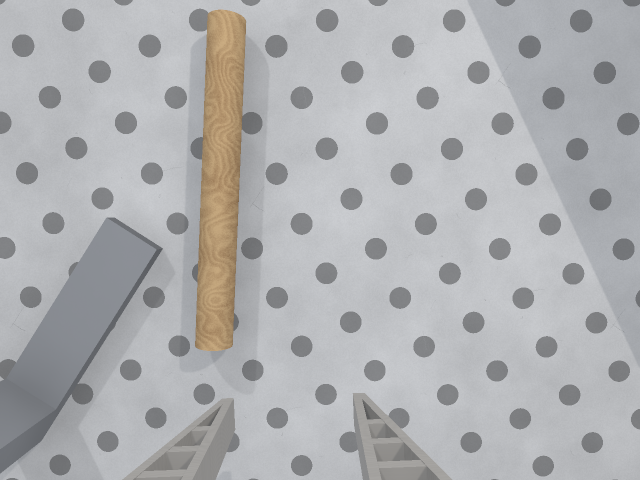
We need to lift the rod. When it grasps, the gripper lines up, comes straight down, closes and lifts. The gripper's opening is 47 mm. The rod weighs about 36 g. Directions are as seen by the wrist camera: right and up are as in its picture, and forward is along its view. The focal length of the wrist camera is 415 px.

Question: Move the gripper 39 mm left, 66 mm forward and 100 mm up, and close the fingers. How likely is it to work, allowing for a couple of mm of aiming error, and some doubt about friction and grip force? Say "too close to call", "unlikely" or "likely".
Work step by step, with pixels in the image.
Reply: Open fingertips: (188, 183) and (273, 180)
Their height above the table: 10 mm
Way in: clear.
The fingers overlap it by 10 mm from their tips.
Width at the pads: 21 mm
Once gripped, the pads press on it head-on.
Weight: about 36 g
Center of mass: (220, 185), 2 mm horizontally from the middle of where it's gripped
The pads can hold that.
Answer: likely

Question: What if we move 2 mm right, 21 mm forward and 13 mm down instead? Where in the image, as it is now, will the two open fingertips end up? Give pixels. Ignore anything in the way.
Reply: (248, 422) and (353, 418)

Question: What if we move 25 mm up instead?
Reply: (234, 351) and (353, 346)

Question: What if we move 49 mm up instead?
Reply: (234, 289) and (353, 284)

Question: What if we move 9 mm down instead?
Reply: (234, 436) and (353, 431)

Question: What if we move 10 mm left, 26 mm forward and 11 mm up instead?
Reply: (223, 366) and (326, 362)
